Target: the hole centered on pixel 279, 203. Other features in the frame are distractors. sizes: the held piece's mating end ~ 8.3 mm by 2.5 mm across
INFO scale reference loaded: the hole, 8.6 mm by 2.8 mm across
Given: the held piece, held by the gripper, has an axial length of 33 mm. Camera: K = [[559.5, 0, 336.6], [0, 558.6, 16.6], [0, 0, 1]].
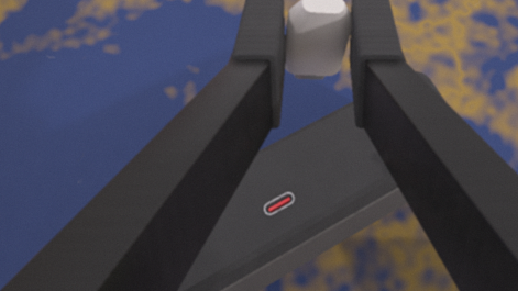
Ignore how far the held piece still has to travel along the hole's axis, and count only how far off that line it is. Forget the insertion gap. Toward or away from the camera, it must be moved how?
Toward the camera
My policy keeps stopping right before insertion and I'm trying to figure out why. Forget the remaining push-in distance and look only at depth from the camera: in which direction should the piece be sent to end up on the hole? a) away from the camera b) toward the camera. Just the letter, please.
b
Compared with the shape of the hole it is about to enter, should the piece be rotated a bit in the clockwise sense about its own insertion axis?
No
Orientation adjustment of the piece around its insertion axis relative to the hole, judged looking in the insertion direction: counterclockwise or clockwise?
counterclockwise
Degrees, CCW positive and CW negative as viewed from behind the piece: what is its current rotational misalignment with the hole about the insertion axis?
-28°
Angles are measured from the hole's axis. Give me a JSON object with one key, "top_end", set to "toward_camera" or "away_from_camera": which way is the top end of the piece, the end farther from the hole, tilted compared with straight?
{"top_end": "away_from_camera"}
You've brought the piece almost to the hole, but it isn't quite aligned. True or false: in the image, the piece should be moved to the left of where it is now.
True
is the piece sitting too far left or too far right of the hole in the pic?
too far right
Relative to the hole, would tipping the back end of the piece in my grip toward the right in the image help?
No
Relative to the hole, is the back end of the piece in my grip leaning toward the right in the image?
Yes
